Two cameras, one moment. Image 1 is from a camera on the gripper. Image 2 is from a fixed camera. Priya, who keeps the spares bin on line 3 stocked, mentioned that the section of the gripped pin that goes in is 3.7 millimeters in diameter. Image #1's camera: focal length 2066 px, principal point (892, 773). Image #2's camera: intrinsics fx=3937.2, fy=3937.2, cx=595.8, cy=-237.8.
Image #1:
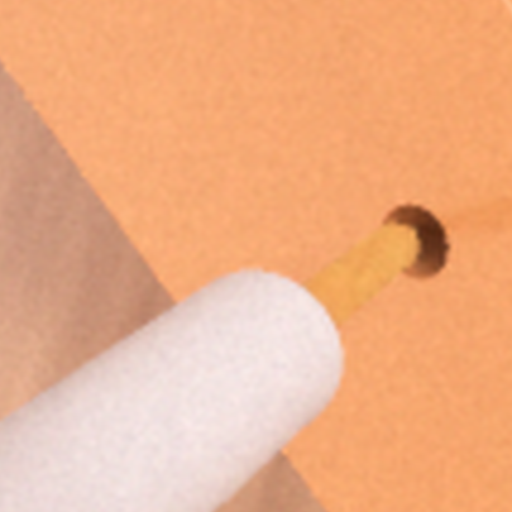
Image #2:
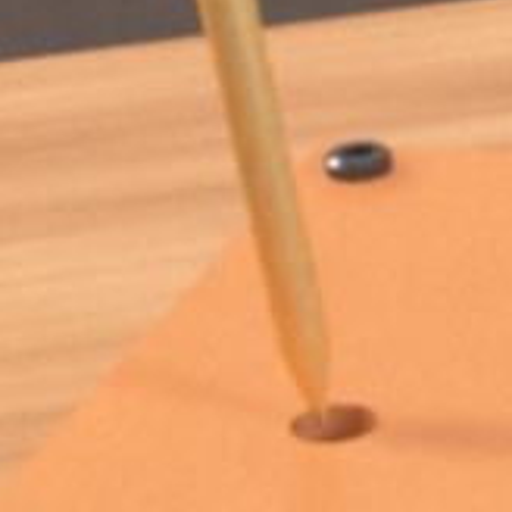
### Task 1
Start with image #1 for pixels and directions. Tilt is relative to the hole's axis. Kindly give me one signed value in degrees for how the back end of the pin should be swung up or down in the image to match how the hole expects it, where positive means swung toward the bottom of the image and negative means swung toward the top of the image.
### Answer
-4.8°
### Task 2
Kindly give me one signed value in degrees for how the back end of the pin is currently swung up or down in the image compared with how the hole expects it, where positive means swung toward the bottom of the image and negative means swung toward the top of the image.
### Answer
+4.8°
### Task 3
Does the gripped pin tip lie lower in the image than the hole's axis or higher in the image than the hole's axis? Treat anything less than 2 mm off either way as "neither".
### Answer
neither
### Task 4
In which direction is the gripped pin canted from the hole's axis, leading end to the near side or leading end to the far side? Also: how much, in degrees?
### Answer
Far side, 11.3°
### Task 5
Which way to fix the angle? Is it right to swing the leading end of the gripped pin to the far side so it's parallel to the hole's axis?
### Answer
No
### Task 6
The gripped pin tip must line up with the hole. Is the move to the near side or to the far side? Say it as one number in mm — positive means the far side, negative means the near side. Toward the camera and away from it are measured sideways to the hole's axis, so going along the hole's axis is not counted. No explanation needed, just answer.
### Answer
+0.5
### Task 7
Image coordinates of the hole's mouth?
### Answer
(414, 242)
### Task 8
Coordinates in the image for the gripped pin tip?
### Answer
(413, 231)
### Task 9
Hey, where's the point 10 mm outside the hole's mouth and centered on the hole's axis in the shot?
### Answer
(354, 269)
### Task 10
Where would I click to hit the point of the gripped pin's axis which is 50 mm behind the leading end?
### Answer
(192, 406)
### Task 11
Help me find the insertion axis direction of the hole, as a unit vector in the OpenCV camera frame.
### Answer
[0.27, -0.43, 0.86]
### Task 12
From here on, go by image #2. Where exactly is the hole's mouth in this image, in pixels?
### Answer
(334, 423)
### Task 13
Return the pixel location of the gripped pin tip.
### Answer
(322, 424)
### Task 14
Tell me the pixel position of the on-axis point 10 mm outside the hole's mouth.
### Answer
(320, 285)
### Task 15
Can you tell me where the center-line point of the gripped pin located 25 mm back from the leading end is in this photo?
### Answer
(241, 63)
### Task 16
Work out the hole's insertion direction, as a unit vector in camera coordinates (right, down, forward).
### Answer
[0.07, 0.96, 0.27]
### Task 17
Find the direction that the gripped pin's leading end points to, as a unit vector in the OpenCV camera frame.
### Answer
[0.21, 0.97, 0.11]
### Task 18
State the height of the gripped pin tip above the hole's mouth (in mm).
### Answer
0.2 mm
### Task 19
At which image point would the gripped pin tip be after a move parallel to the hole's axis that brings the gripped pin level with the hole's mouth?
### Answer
(322, 427)
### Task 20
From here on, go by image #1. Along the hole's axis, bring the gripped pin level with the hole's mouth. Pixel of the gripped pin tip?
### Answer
(414, 231)
